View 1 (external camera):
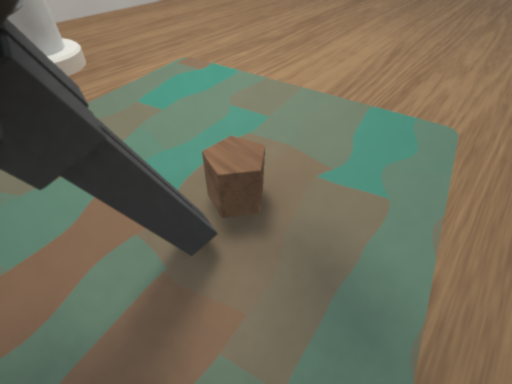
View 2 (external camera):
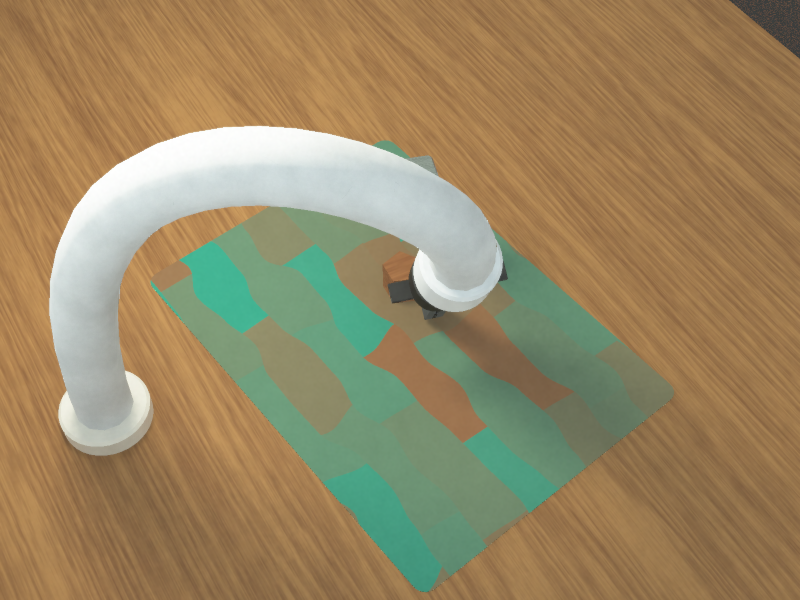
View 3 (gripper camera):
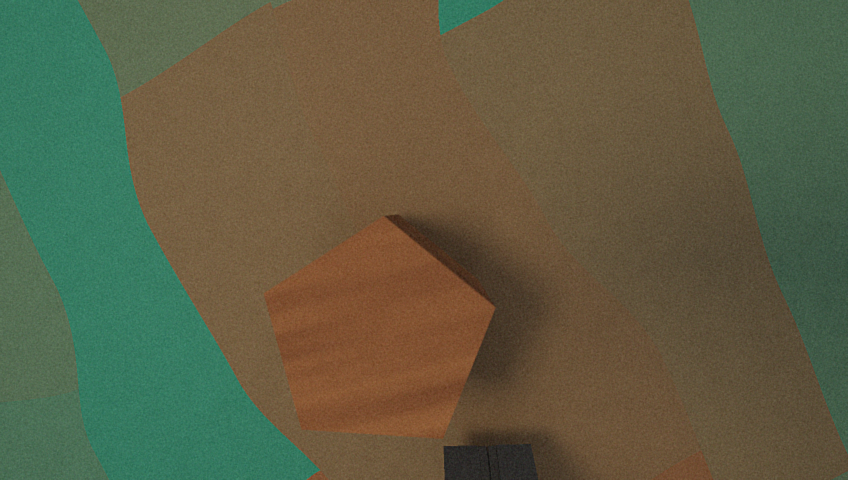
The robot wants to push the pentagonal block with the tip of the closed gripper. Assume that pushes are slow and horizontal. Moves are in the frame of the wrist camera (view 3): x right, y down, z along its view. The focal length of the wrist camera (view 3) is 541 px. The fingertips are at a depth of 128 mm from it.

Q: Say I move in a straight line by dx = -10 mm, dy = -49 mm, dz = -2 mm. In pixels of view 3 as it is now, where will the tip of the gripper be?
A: (446, 266)

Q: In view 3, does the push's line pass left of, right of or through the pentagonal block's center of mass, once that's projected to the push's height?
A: Right of it

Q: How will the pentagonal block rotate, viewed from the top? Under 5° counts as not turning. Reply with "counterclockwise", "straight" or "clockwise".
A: counterclockwise
